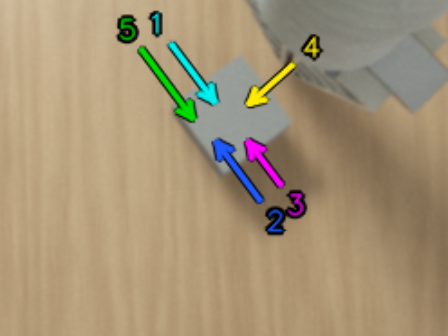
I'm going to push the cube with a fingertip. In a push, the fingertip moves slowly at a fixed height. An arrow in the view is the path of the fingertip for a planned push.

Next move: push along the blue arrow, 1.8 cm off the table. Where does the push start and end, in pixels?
From [260, 200] to [216, 142]

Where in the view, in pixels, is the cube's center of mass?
[230, 118]

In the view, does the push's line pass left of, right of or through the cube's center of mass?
Left of it

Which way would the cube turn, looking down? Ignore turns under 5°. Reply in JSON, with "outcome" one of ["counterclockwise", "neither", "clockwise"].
{"outcome": "clockwise"}
